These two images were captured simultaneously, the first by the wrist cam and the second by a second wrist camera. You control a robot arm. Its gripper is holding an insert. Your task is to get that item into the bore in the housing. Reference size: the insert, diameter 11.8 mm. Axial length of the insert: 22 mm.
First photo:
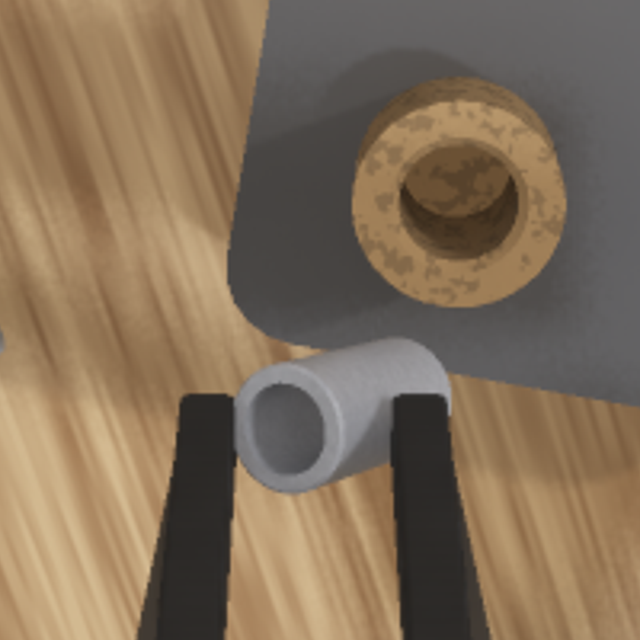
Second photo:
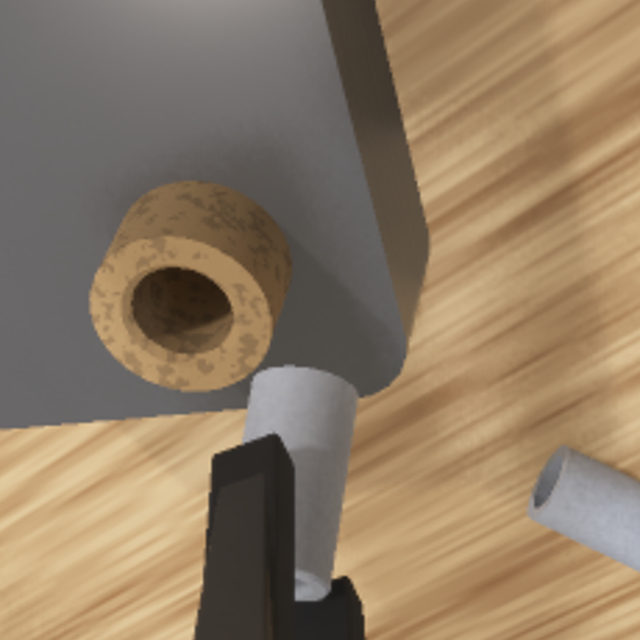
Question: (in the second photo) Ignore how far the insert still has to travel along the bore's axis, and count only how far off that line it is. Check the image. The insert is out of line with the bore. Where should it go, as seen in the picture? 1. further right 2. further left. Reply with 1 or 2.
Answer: 2
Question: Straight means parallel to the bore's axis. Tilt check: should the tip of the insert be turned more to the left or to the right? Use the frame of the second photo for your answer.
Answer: right
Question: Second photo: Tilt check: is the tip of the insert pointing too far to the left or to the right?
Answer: left
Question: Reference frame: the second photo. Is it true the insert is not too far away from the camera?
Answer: Yes
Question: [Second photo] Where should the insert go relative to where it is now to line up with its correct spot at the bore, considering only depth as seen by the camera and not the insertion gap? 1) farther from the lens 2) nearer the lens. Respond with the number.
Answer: 1
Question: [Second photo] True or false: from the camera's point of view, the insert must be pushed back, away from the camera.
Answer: True
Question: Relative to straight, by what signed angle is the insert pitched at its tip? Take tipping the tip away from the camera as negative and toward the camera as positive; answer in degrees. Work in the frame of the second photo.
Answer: +27°
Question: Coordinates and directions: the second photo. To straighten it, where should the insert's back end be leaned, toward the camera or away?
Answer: It should be leaned toward the camera.
